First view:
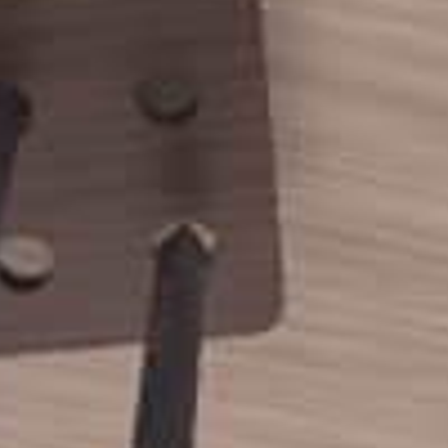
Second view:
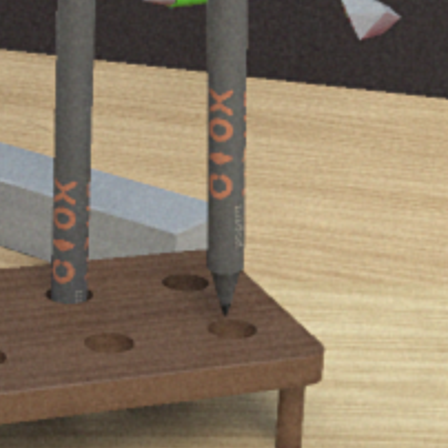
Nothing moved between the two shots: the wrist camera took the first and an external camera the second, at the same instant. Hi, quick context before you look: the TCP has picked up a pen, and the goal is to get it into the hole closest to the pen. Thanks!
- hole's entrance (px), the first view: [185, 250]
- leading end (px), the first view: [184, 225]
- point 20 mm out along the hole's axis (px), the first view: [186, 311]
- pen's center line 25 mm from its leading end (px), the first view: [177, 301]
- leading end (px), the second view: [225, 315]
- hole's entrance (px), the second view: [232, 329]
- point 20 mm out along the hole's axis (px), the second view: [237, 229]
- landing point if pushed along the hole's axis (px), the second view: [224, 320]
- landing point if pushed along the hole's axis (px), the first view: [184, 222]

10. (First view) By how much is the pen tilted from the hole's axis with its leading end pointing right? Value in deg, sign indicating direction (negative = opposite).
3

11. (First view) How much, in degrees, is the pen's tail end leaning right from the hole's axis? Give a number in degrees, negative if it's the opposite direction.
-3

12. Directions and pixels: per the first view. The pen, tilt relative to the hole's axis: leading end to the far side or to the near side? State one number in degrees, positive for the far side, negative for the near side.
0

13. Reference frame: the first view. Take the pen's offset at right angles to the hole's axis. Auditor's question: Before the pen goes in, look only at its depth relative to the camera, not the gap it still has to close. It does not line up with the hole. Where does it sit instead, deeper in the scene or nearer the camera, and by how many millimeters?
Nearer the camera, 4.5 mm

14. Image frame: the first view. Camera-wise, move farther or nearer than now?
Farther

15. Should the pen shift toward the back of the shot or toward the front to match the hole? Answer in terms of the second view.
Toward the front

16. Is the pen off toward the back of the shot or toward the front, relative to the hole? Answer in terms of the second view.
Toward the back

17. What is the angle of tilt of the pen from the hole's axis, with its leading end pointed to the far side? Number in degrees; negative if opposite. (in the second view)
1
